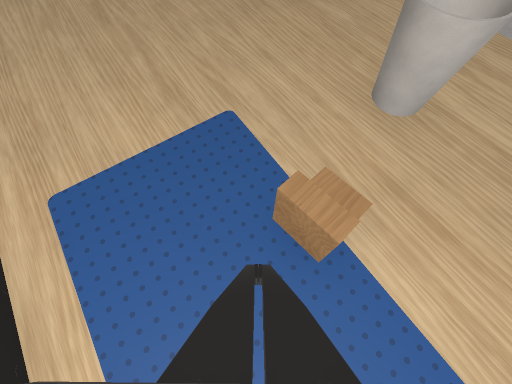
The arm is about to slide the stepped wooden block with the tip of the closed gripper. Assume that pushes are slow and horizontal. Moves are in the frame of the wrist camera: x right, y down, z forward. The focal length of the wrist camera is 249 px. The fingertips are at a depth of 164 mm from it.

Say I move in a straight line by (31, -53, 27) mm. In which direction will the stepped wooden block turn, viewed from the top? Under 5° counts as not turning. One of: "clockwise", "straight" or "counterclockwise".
clockwise

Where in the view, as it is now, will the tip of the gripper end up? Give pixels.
(299, 186)
